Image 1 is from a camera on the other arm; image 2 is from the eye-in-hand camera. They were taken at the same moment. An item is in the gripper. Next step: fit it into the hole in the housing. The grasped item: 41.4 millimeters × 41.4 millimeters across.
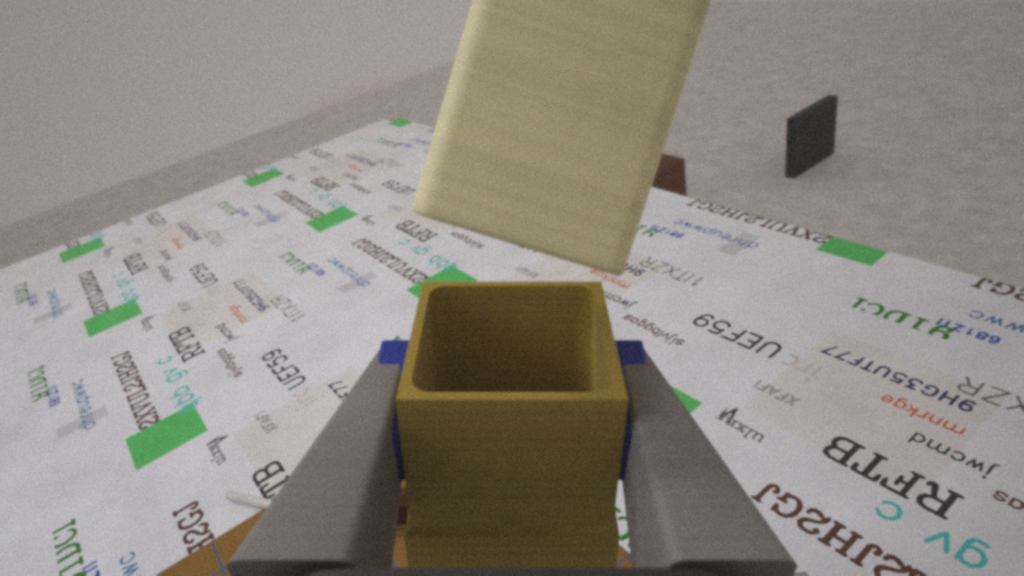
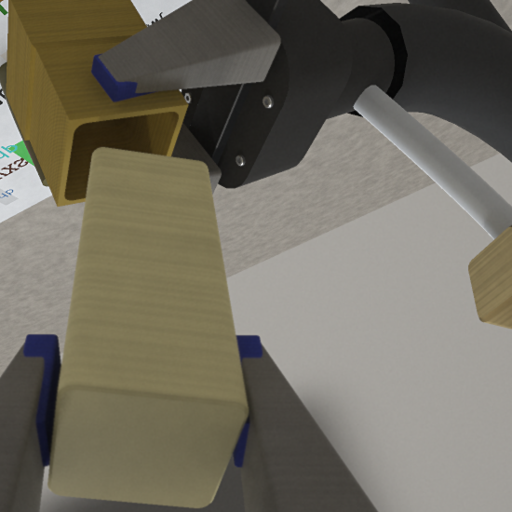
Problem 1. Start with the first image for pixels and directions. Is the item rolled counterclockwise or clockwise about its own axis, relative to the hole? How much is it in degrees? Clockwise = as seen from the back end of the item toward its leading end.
1° clockwise
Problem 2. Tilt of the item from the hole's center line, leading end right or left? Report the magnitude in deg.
17° left
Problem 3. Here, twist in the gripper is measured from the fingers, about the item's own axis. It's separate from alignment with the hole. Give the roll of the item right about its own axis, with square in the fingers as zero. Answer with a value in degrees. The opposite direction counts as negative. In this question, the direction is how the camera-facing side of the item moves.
-9
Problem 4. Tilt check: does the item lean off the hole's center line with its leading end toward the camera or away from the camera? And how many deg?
27° toward
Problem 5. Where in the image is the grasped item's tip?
(512, 242)
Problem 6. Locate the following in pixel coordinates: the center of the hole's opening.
(511, 332)
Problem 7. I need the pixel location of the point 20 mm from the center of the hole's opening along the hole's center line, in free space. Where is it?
(511, 256)
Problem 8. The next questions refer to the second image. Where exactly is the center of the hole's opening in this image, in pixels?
(120, 158)
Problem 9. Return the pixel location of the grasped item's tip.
(143, 203)
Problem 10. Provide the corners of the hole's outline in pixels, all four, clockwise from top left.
(75, 124), (181, 110), (156, 185), (63, 202)
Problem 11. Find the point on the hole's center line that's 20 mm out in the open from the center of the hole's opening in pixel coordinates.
(139, 196)
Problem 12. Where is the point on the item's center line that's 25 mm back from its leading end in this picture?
(142, 242)
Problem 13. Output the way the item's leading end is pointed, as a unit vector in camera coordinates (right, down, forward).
[0.00, -0.61, 0.79]
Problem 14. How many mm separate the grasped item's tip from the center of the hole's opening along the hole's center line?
23.3 mm
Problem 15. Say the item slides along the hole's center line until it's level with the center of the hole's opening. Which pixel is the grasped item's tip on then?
(120, 157)
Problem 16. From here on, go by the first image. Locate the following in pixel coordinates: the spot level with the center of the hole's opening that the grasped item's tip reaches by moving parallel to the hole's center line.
(512, 332)
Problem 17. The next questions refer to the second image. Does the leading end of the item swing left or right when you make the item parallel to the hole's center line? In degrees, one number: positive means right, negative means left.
-14
